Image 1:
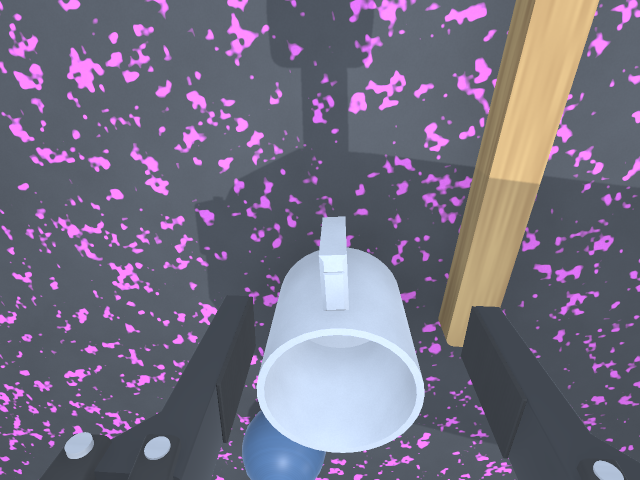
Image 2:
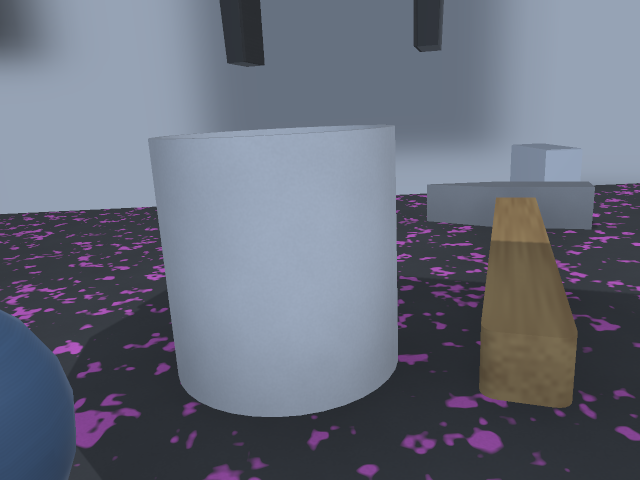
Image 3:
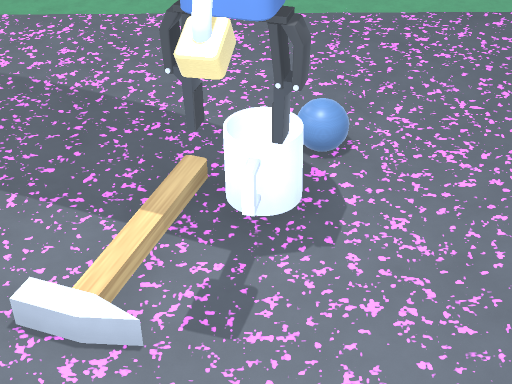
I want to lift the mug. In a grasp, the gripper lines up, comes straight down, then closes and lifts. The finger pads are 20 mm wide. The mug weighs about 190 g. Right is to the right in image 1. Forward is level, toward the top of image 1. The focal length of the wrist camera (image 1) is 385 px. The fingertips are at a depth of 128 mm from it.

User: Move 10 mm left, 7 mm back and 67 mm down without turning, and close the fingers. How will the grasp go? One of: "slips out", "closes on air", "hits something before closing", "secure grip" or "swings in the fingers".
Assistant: secure grip
